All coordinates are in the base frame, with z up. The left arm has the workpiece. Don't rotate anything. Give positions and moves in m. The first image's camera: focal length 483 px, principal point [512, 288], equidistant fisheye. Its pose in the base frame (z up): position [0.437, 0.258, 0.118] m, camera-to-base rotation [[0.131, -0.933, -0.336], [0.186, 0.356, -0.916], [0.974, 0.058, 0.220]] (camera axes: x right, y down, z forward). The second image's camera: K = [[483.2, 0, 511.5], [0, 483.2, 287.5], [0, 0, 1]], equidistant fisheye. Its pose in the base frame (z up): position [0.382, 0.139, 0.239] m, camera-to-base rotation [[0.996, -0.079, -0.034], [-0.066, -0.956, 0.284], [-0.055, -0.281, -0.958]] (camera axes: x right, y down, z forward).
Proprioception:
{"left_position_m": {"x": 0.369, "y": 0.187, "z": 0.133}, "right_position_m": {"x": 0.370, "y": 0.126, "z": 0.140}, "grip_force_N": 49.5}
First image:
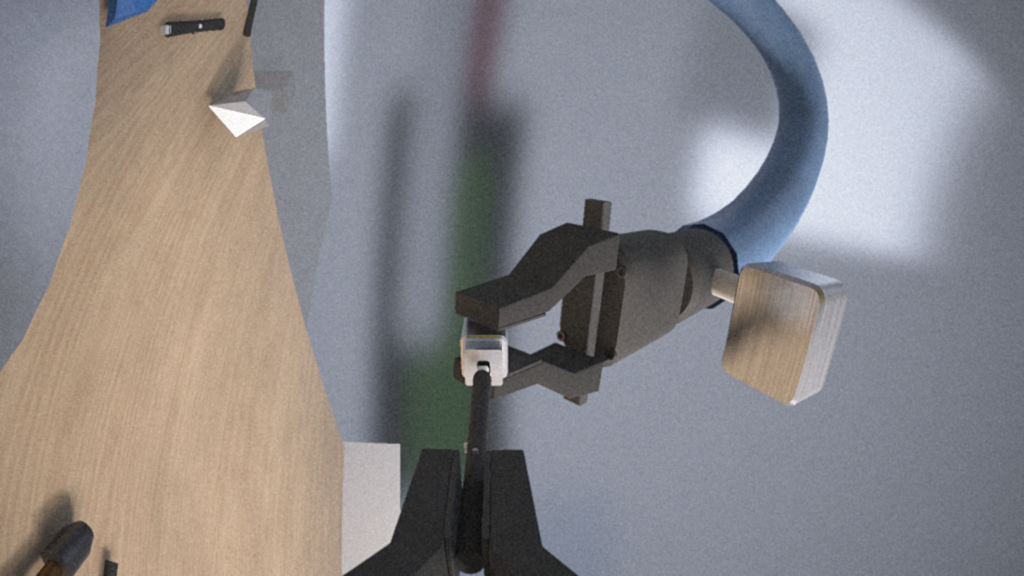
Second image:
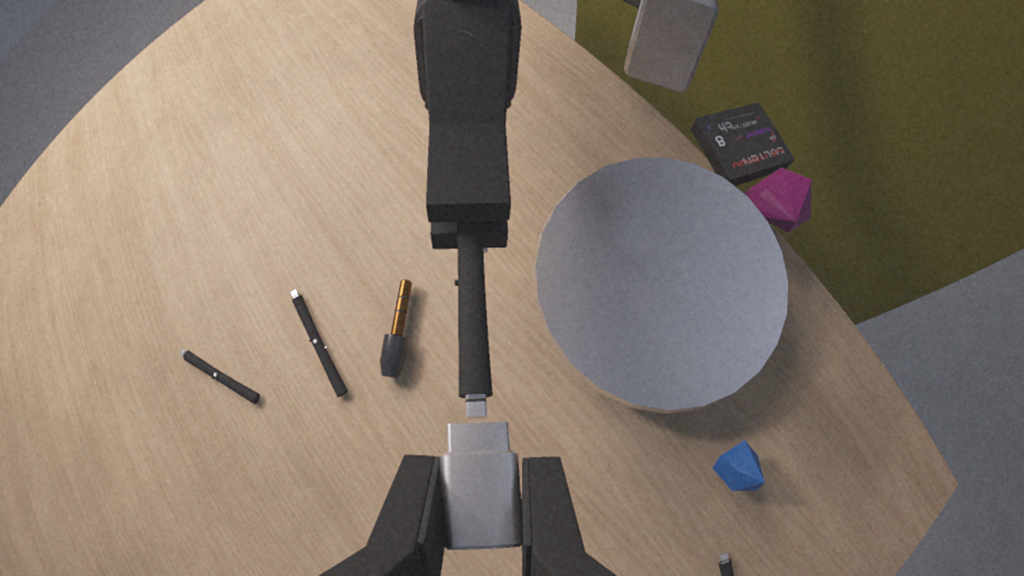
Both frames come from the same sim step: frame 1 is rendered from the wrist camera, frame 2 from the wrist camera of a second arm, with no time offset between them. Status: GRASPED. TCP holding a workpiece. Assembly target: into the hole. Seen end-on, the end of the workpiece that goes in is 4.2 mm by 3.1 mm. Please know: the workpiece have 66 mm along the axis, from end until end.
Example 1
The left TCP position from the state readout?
{"x": 0.369, "y": 0.187, "z": 0.133}
